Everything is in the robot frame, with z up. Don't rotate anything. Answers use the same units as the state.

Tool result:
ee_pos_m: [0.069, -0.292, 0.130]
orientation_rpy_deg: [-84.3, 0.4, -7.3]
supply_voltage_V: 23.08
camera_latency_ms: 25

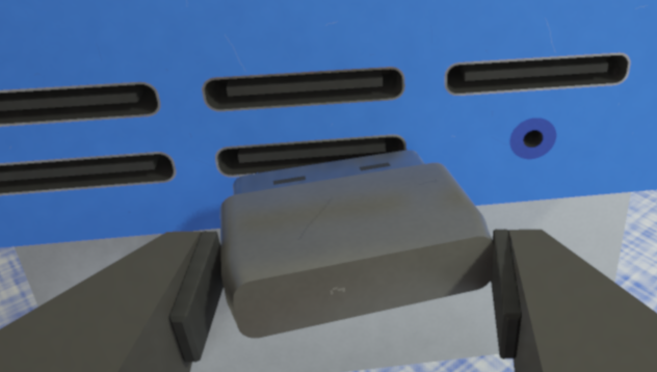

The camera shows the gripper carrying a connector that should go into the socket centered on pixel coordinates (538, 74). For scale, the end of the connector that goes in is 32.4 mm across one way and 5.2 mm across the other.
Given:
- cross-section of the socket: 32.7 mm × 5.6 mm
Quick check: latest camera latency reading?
25 ms
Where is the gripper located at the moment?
[0.069, -0.292, 0.130]
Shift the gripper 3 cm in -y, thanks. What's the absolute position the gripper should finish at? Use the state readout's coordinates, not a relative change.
[0.069, -0.322, 0.130]
